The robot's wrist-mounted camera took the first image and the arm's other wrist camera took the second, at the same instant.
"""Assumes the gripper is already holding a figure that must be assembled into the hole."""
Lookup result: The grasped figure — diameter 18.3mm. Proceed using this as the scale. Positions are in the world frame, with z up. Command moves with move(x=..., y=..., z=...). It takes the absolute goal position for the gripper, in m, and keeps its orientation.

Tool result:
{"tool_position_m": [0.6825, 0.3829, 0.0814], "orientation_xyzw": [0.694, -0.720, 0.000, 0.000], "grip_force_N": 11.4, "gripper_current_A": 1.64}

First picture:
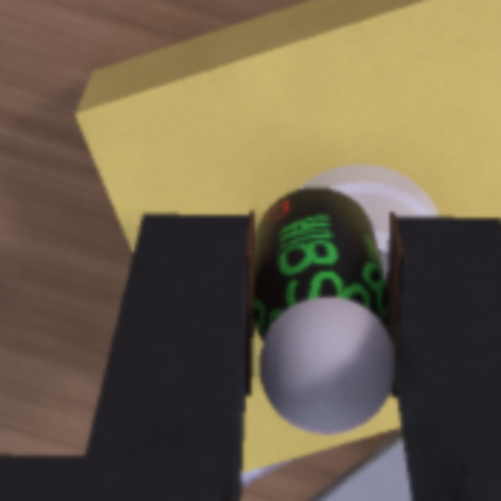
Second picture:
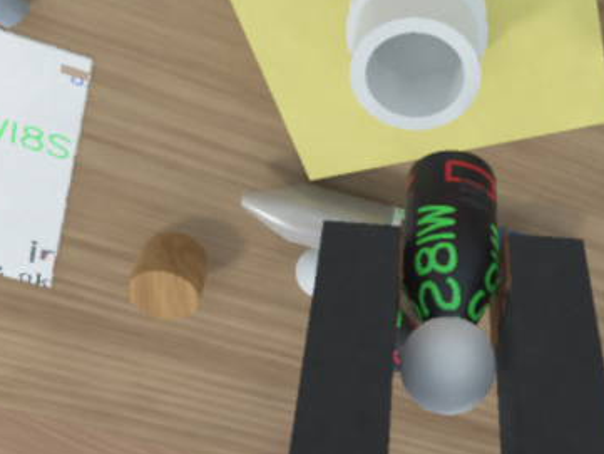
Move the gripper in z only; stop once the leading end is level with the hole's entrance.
move(x=0.6825, y=0.3829, z=0.0690)
